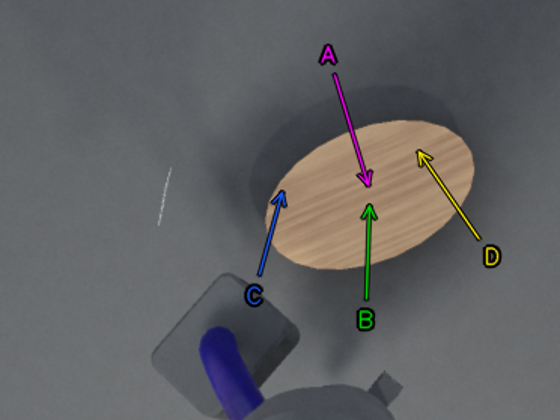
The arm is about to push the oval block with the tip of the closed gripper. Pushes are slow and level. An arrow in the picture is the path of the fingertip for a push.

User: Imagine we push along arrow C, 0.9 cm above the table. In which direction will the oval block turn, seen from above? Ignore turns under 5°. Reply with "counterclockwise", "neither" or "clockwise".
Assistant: clockwise
